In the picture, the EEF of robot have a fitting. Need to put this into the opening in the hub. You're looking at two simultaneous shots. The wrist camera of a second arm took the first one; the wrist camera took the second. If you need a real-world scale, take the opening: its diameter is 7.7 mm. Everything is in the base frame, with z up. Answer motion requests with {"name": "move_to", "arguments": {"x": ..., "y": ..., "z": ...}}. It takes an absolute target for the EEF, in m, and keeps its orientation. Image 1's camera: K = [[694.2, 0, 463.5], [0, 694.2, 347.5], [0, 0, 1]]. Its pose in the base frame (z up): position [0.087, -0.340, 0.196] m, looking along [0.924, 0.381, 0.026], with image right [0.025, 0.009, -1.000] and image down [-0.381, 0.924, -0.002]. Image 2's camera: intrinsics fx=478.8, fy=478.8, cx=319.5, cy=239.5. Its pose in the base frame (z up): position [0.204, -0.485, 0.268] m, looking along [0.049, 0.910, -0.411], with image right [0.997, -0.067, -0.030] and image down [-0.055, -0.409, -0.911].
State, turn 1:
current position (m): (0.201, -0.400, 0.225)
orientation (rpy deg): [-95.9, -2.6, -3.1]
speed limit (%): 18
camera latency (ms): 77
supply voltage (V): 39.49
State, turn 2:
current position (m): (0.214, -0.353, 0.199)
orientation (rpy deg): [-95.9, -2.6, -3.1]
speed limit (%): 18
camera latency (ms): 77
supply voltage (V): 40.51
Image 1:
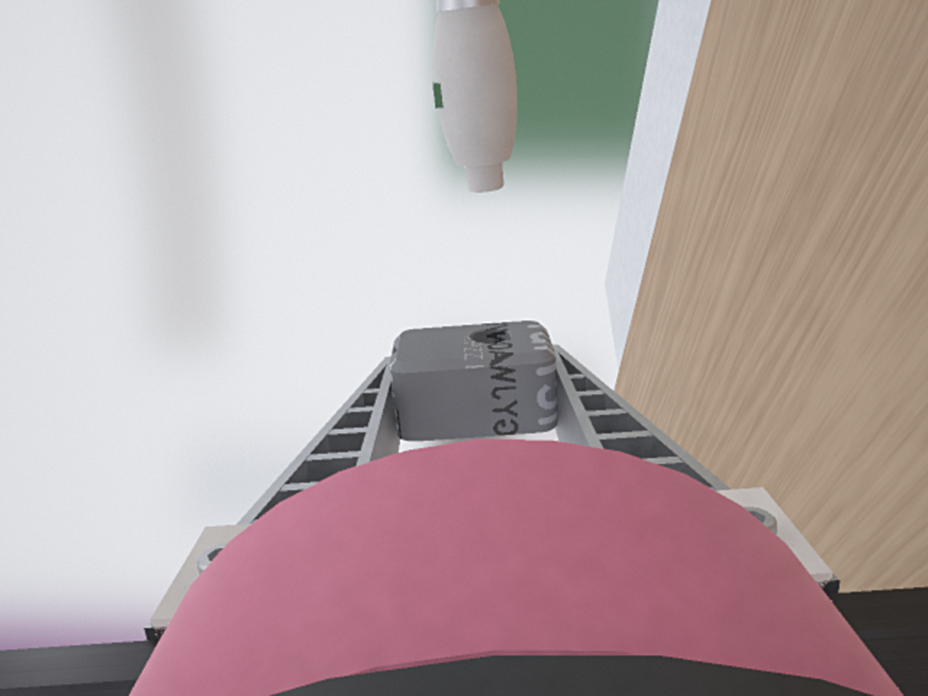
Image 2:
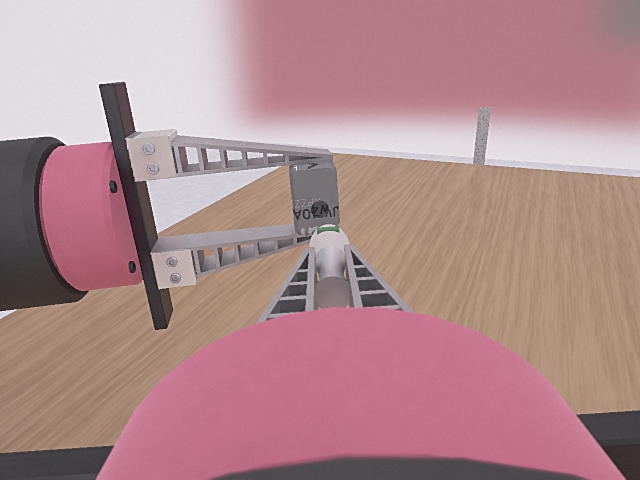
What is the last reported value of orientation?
[-95.9, -2.6, -3.1]
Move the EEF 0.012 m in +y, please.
{"name": "move_to", "arguments": {"x": 0.214, "y": -0.341, "z": 0.199}}
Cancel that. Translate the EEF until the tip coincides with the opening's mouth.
{"name": "move_to", "arguments": {"x": 0.213, "y": -0.325, "z": 0.198}}
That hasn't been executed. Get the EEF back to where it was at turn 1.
{"name": "move_to", "arguments": {"x": 0.201, "y": -0.400, "z": 0.225}}
